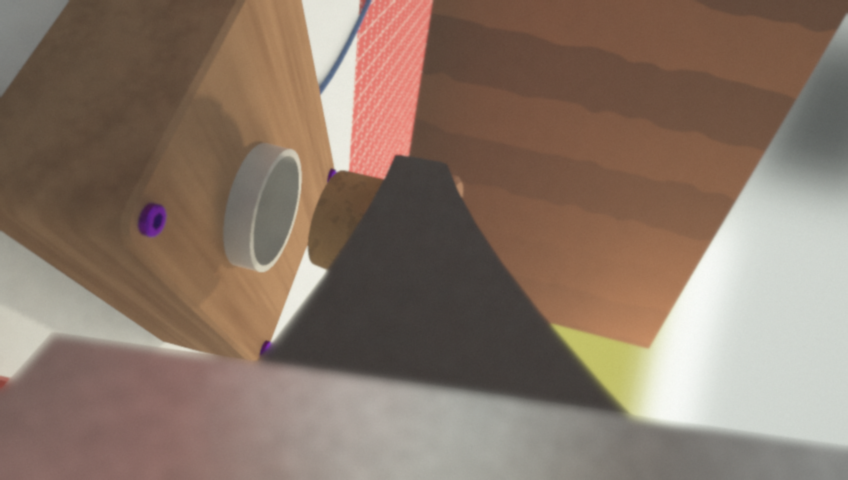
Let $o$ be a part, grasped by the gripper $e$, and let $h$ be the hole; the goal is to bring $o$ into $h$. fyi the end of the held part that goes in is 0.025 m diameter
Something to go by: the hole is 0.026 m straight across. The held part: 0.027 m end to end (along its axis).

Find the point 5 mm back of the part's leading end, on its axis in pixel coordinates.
(350, 224)

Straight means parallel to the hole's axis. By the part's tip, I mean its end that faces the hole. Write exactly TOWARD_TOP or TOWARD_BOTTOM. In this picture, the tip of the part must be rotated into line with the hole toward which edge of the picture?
TOWARD_BOTTOM

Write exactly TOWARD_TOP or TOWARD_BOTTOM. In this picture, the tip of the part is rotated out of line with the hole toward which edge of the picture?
TOWARD_TOP

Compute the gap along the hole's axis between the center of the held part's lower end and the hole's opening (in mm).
12

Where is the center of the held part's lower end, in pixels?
(330, 217)

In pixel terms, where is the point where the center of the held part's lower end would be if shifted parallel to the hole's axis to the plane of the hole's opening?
(283, 206)

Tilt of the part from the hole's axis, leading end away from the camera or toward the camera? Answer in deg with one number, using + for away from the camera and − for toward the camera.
5.2

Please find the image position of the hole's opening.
(278, 211)

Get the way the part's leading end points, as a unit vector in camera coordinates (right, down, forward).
[-0.94, -0.30, 0.16]

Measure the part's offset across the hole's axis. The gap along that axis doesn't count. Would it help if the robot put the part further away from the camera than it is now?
No

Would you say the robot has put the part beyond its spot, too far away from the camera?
Yes

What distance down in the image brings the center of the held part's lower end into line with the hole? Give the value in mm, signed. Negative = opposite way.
1

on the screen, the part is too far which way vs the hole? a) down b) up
b

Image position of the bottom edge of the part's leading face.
(315, 265)
